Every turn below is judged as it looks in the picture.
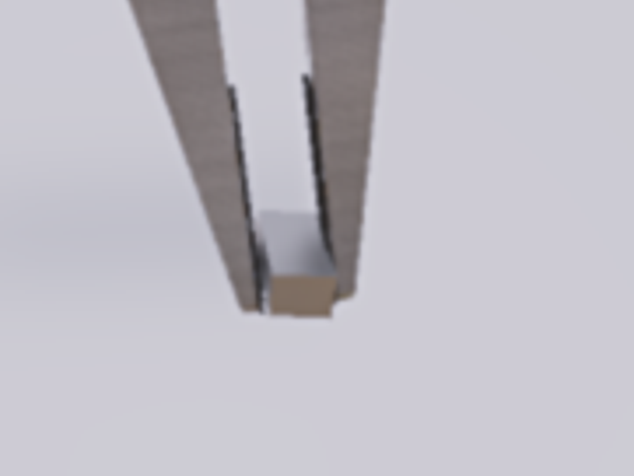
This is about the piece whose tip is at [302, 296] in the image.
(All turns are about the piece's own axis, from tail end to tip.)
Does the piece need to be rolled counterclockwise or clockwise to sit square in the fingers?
counterclockwise
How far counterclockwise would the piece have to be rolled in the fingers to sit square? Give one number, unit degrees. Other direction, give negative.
11.5
